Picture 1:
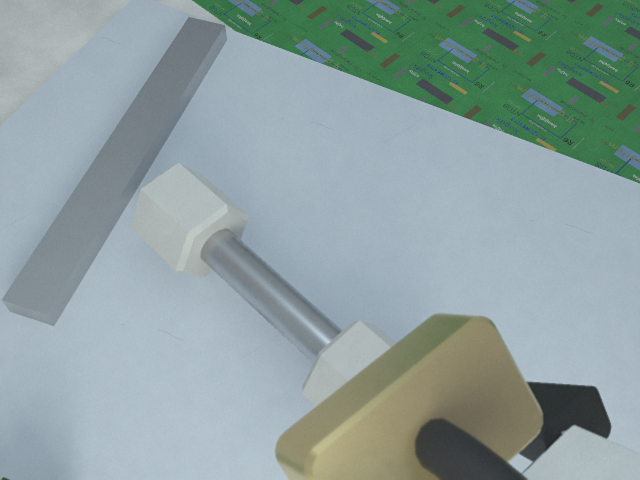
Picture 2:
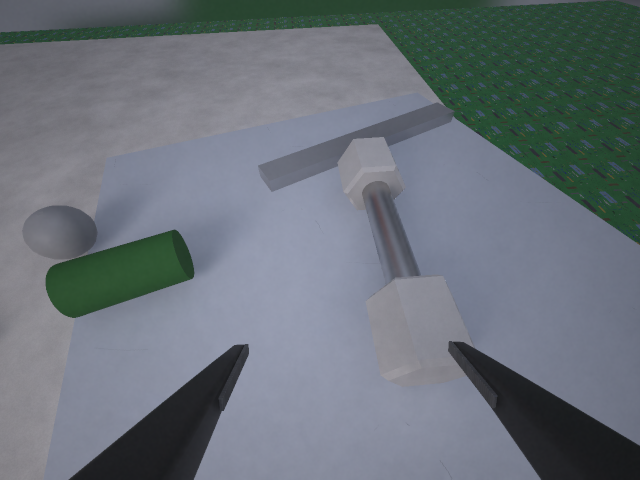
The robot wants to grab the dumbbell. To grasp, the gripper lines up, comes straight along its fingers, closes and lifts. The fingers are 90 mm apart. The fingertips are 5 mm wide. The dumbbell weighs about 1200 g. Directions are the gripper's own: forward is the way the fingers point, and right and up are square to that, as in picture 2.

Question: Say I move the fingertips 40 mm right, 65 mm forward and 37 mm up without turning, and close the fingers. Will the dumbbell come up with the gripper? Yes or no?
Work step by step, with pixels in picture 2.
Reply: Open fingertips: (331, 239) and (467, 236)
Their height above the table: 45 mm
Way in: clear.
Between the pads: nothing. They close 9 mm to the side of it.
Answer: No

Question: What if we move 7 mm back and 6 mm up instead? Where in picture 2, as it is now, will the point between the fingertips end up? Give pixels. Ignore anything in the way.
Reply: (349, 345)

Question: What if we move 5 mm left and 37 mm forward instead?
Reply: (333, 310)

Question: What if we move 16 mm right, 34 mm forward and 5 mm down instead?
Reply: (370, 321)

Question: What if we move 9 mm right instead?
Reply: (368, 346)

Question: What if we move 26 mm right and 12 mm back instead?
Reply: (414, 363)

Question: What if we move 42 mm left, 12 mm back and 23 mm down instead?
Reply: (251, 413)

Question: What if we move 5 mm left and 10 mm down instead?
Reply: (338, 367)

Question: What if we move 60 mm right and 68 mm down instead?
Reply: (468, 469)
